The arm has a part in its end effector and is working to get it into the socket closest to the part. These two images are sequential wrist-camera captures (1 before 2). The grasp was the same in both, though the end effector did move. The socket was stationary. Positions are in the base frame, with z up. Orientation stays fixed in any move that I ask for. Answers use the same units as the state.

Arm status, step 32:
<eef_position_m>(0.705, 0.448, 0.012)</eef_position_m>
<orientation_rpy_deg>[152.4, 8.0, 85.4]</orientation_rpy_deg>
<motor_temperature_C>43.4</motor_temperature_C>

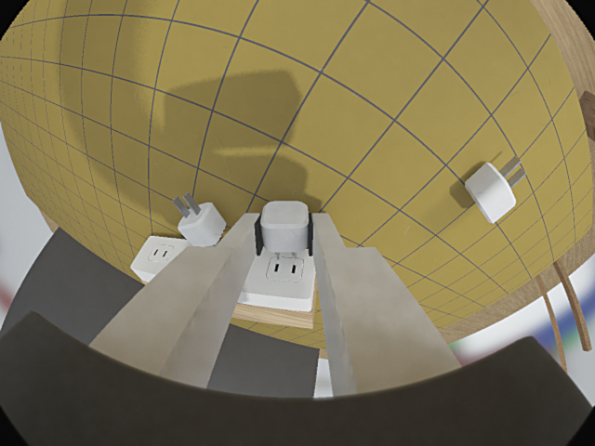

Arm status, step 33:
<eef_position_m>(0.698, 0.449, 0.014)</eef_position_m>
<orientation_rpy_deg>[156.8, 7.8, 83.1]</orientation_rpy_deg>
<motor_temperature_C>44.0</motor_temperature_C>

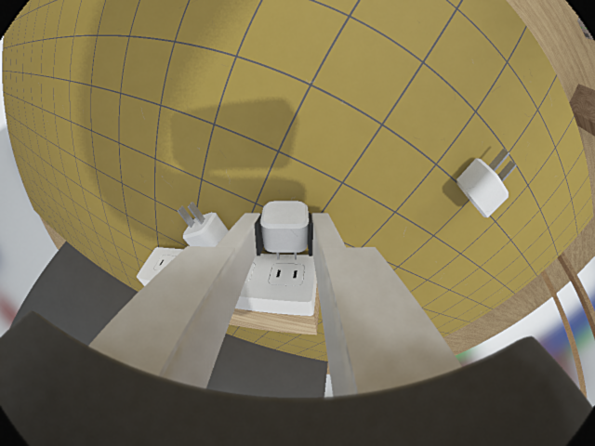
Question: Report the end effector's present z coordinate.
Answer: 0.014
